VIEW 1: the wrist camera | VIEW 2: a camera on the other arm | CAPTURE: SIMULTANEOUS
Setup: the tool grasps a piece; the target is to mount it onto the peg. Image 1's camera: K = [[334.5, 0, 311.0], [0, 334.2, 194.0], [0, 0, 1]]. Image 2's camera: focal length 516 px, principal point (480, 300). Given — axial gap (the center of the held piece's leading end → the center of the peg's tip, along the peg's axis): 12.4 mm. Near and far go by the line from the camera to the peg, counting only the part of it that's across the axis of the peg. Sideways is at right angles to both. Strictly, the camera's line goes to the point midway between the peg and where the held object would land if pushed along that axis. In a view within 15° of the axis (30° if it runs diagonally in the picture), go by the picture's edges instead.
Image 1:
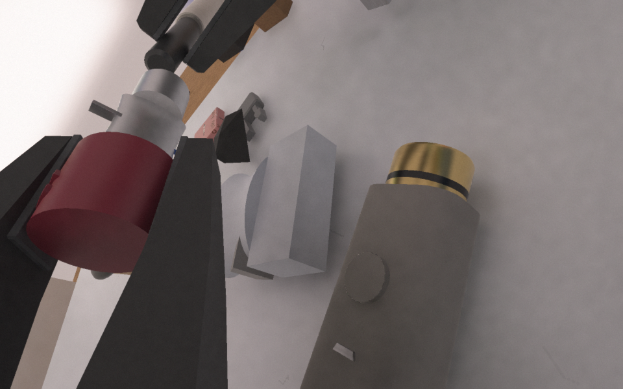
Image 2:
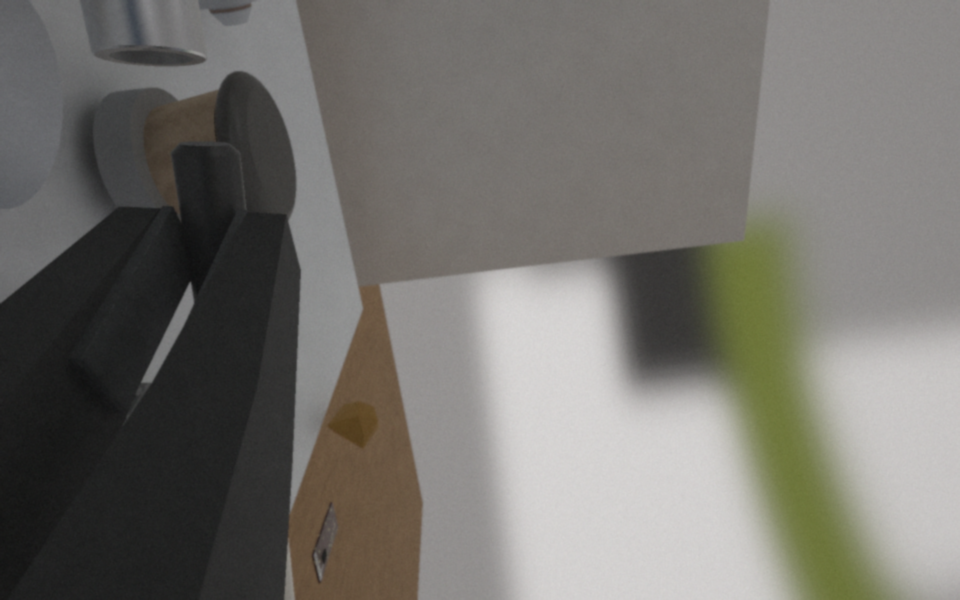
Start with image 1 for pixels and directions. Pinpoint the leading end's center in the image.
(165, 90)
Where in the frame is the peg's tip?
(158, 65)
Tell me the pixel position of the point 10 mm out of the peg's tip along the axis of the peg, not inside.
(149, 76)
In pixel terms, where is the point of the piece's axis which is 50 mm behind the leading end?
(111, 210)
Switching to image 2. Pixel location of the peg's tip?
(205, 143)
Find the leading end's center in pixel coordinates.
(152, 57)
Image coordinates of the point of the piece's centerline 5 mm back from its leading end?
(145, 21)
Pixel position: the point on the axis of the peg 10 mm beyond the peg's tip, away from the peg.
(196, 77)
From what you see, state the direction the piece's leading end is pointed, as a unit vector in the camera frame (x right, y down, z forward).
[0.04, 0.96, 0.26]
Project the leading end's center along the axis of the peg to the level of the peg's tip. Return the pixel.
(165, 141)
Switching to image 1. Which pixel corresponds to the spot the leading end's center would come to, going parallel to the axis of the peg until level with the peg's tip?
(175, 75)
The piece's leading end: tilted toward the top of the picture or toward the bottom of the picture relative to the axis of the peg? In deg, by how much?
up, 9 degrees
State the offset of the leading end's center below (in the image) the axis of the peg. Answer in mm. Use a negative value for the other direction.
3.7
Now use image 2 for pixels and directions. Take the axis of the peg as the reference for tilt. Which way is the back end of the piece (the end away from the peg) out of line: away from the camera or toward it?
Away from the camera
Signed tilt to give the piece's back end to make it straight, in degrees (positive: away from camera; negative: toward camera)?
-8°
